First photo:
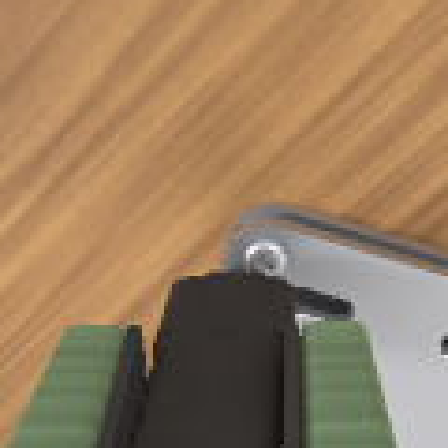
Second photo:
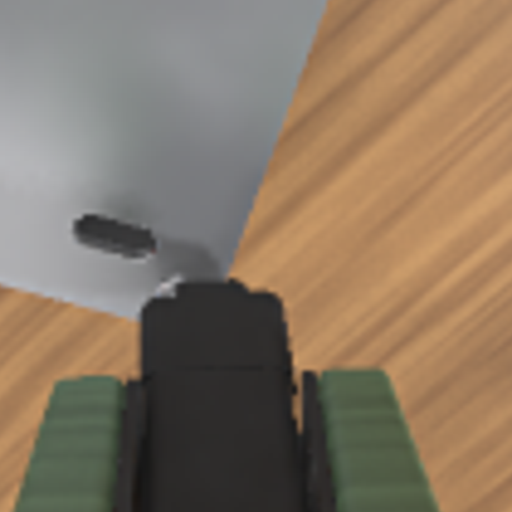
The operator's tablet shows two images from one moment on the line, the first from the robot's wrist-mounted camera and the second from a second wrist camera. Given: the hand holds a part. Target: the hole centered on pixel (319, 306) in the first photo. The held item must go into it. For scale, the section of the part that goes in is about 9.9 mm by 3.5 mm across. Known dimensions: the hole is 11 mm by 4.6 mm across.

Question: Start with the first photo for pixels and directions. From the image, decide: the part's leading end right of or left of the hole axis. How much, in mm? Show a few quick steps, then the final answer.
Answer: Leading end at (236, 280), hole at (319, 306)
Gap along the axis ≈ 3.2 mm
Pushed straight in, it lands at (237, 270)
Its miss has a component of 83.0 px left
Scale that way ≈ 6.55 px/mm
Offset = 83.0 / 6.55 = 12.7 mm
=> Left, 12.7 mm
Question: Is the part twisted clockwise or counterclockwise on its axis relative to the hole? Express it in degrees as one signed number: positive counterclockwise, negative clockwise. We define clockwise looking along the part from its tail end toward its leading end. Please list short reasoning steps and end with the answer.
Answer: Across its leading end, its midline runs from (204, 280) to (267, 280)
Matched to the hole, that would run from (206, 271) to (266, 289)
So it's rolled about 19° counterclockwise
=> 19
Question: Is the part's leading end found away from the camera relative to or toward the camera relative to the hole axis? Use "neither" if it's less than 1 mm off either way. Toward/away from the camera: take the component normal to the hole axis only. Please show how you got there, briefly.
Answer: The first photo: leading end at (236, 280), hole at (319, 306)
The second photo: leading end at (210, 290), hole at (114, 237)
Let g be the gap along the axis, d the offset away from the first photo's camera, and s the offset to the right in the first photo
s ≈ -12.7 mm
In the first photo it looks -4.2 mm out along the axis: 0.52 g + 0.85 d + 0.07 s = -4.2
In the second photo it looks 5.5 mm out along the axis: 0.46 g - 0.89 d + 0.09 s = 5.5
Solving: g = 3.2 mm, d = -5.8 mm
=> Toward
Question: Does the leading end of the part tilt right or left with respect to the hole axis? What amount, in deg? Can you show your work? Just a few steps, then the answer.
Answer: Leading end at (236, 280)
30 mm back along its center line: (216, 390)
If it were straight, that would be at (222, 402)
The difference has a component of 6.3 px left
At about 8.18 px/mm, that's 6.3 / 8.18 = 0.8 mm
Its tail end leans asin(0.8 / 30) = 2° that way, so its leading end points right
=> Right, 2°
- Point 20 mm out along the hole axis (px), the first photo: (321, 381)
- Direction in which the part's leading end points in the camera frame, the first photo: [0.03, -0.53, 0.85]
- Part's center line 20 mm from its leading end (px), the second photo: (217, 385)
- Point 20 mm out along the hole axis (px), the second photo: (104, 316)
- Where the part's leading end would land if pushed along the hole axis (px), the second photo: (210, 279)
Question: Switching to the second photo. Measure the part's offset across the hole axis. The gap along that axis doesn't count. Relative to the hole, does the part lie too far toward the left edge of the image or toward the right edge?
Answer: It lies too far toward the right edge.
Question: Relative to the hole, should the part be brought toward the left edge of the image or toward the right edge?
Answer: It should be brought toward the left edge.
